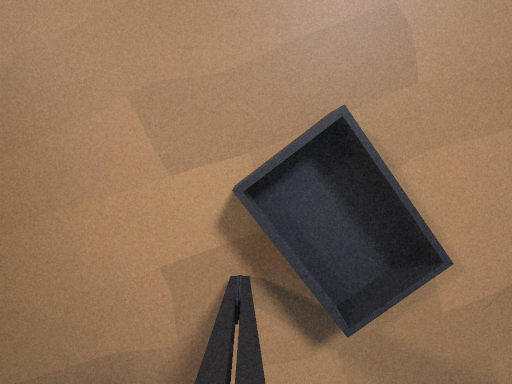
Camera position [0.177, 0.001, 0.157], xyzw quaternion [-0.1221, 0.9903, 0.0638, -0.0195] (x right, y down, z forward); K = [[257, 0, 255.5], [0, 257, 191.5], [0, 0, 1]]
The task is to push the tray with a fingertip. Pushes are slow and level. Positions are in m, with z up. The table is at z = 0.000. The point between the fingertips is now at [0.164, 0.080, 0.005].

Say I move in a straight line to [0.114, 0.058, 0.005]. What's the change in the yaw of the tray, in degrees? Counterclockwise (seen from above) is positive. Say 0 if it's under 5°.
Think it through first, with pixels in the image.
The push goes from [240, 285] to [325, 270].
In the image, it goes mostly right.
The center of mass is at [336, 221].
The push's line passes below the center of mass.
Pushing right, below the center of mass, turns it counterclockwise.
Answer: 20

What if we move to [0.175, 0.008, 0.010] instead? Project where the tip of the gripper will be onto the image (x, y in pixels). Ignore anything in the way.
[249, 171]
